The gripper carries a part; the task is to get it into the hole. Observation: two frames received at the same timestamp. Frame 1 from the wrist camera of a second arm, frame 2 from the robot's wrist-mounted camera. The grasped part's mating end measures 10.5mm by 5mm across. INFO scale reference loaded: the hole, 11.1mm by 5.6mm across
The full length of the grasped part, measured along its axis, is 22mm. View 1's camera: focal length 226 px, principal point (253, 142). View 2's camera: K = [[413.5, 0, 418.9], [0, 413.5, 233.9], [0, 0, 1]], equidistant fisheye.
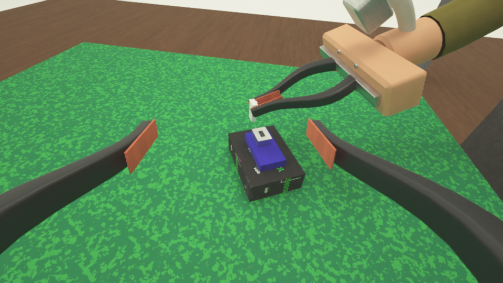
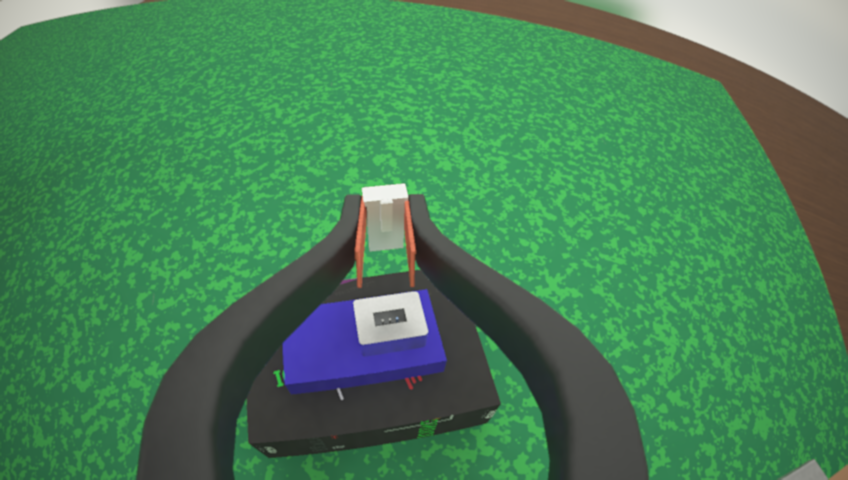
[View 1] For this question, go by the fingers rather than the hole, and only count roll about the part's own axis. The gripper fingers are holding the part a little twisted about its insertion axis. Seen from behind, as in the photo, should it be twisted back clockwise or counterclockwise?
Clockwise
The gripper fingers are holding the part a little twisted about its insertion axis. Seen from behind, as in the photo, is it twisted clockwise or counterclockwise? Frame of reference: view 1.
Counterclockwise
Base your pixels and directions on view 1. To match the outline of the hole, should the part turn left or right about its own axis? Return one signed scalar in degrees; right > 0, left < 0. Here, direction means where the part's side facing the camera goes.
+2
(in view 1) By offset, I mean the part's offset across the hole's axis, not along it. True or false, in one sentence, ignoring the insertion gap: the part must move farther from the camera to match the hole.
True, it must move farther from the camera.
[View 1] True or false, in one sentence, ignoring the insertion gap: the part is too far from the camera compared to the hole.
False, it is not too far from the camera.
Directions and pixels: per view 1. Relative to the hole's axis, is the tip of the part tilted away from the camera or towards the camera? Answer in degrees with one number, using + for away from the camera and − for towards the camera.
0
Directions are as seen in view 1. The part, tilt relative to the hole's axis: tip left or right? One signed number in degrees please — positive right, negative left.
0
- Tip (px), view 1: (252, 119)
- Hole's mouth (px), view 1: (261, 133)
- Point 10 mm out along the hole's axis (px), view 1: (262, 127)
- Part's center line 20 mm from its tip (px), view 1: (253, 103)
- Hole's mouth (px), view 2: (389, 317)
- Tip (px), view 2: (385, 244)
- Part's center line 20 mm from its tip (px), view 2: (384, 197)
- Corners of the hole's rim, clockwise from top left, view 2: (372, 312), (404, 307), (407, 321), (375, 326)
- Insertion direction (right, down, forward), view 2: [-0.05, 0.66, 0.75]
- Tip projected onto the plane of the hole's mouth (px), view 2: (386, 286)
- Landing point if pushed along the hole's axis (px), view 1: (251, 135)
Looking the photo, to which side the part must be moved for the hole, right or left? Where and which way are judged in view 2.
Right
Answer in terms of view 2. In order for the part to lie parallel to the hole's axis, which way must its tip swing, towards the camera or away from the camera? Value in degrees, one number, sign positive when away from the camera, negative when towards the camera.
0
